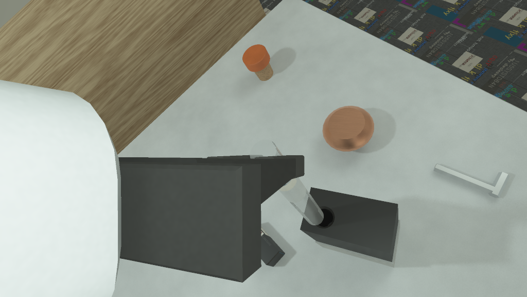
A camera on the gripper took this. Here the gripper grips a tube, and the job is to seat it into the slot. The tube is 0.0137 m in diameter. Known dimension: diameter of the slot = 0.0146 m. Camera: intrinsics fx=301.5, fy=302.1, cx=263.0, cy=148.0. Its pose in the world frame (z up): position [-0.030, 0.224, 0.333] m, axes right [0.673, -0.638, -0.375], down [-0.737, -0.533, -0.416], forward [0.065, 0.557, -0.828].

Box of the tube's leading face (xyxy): [307, 209, 323, 224]

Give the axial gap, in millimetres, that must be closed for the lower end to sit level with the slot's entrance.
Hard to tell at this size: about 0 to 24 mm. A closer look would help.
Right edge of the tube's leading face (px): (323, 216)
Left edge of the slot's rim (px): (314, 218)

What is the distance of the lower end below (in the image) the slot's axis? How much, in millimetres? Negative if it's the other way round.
1

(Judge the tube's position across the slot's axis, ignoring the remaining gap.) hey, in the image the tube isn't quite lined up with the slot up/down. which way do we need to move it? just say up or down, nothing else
up
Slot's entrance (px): (323, 217)

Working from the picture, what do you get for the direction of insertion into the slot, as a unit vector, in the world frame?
[0.00, 0.00, -1.00]
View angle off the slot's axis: 17 degrees

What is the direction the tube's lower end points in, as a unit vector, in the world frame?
[-0.04, -0.03, -1.00]

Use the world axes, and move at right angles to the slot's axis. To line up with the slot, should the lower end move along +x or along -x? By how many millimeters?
4 mm +x
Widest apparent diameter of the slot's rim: 18 px
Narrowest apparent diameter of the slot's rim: 18 px
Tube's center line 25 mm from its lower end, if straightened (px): (306, 208)
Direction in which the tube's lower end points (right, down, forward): [0.36, 0.46, 0.81]

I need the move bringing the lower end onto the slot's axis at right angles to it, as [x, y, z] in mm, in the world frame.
[4.3, -2.2, 0.0]
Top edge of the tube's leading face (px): (314, 209)
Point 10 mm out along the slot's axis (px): (320, 214)

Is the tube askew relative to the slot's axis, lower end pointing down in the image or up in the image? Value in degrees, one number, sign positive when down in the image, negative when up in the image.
3
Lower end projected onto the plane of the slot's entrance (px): (317, 219)
